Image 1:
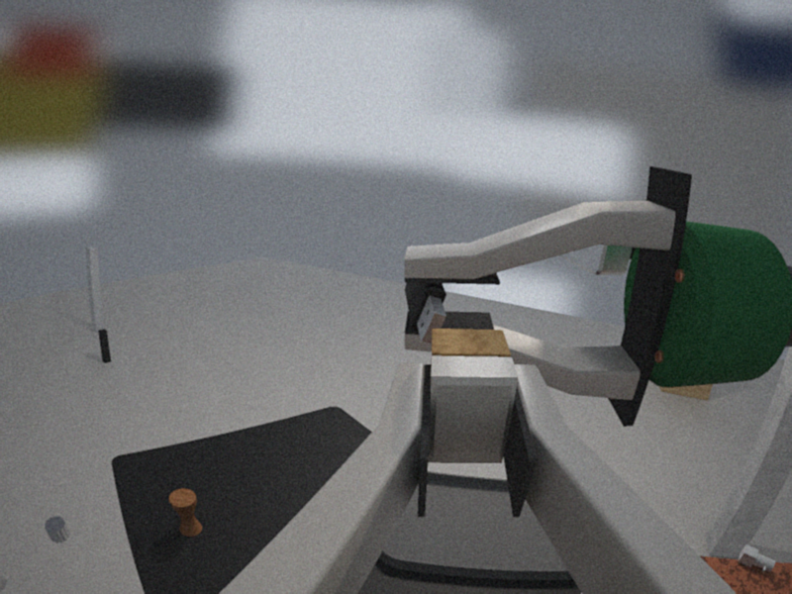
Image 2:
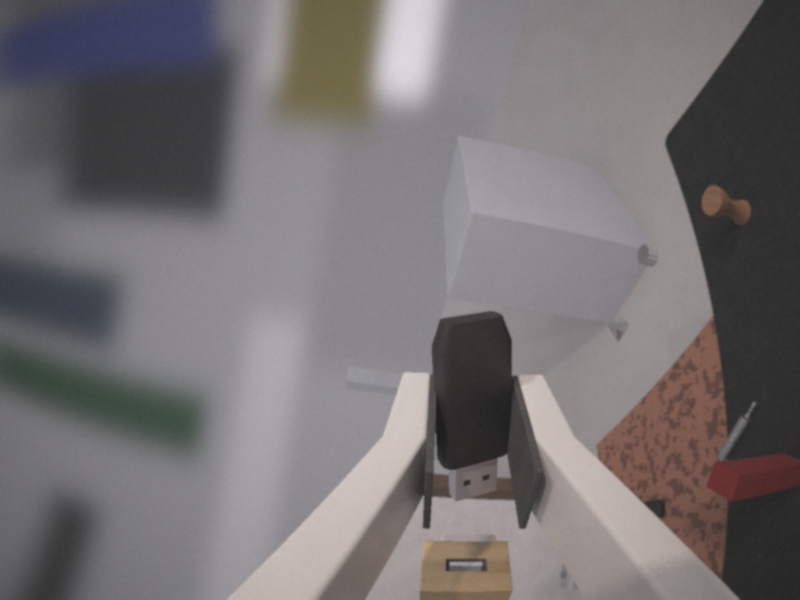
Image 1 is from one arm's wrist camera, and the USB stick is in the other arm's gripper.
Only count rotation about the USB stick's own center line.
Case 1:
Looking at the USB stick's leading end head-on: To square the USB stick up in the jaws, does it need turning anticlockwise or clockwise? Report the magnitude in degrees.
anticlockwise, 20°
